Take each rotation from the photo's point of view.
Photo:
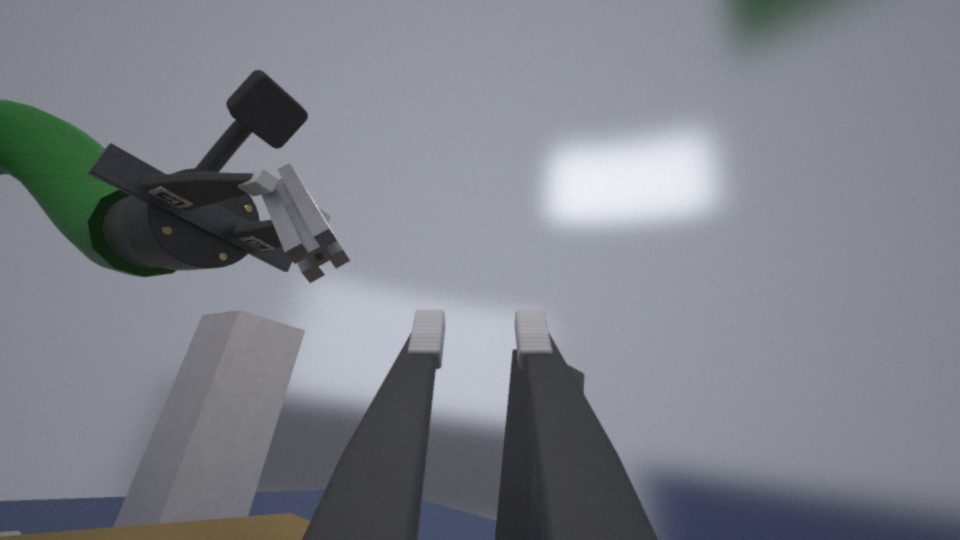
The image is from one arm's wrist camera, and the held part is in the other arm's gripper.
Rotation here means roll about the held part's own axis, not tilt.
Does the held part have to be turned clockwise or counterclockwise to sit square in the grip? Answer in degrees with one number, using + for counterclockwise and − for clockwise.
21
